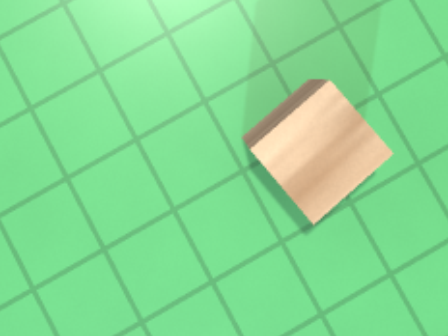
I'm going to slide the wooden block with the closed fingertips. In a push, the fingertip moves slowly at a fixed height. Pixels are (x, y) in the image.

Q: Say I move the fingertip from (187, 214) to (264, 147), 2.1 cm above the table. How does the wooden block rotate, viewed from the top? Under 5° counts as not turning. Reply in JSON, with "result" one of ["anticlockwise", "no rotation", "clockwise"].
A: {"result": "clockwise"}
